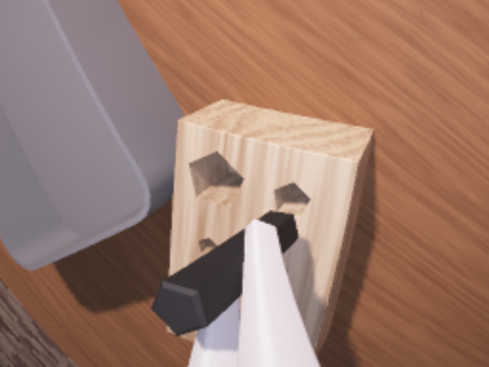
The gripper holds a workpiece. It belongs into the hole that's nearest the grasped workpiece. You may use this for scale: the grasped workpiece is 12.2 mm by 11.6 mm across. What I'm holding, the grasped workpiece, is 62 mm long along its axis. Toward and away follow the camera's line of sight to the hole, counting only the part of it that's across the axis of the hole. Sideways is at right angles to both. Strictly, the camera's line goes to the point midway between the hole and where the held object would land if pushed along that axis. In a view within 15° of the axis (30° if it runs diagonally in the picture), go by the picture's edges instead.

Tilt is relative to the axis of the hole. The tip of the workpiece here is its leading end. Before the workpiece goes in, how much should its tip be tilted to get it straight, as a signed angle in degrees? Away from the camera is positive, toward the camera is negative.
-10°
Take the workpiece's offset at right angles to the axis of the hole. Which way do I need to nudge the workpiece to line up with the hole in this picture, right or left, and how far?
Left, 3 mm
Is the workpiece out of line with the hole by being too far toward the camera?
No
